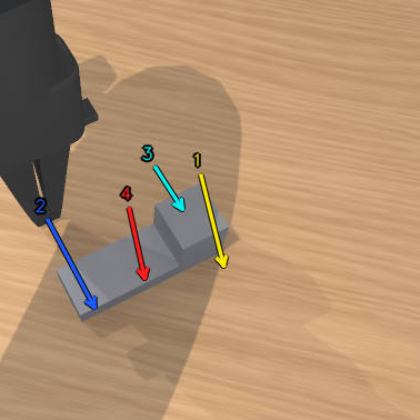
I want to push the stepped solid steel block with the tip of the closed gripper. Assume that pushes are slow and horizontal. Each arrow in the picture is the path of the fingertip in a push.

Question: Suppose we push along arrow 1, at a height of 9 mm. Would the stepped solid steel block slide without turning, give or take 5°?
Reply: No.
